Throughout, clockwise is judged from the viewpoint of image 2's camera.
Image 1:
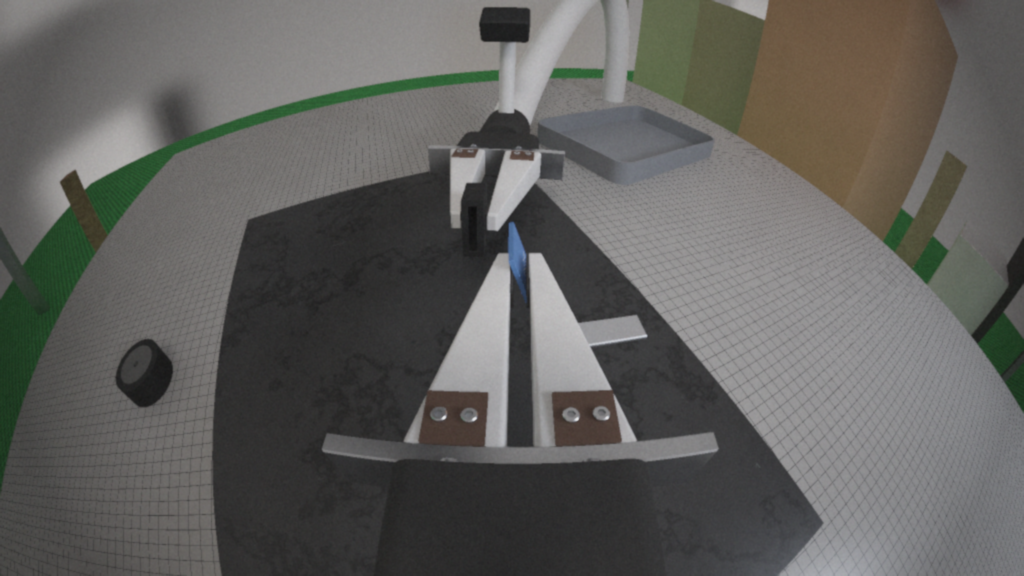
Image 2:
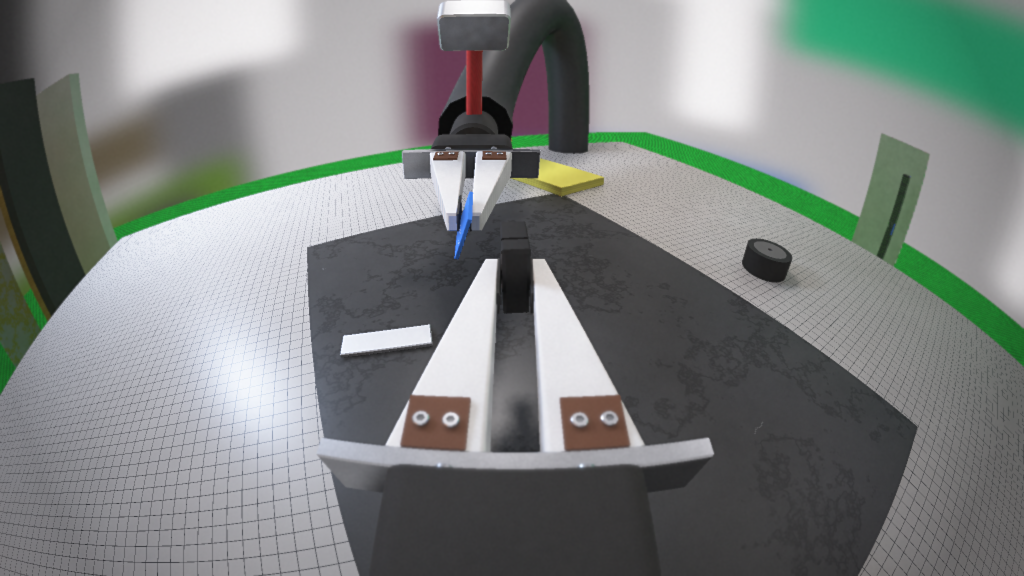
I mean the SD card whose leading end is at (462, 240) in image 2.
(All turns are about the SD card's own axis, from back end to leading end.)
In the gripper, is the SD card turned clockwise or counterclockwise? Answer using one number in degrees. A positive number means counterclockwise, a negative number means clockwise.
-18
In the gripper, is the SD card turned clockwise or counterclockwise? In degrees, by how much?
18° clockwise
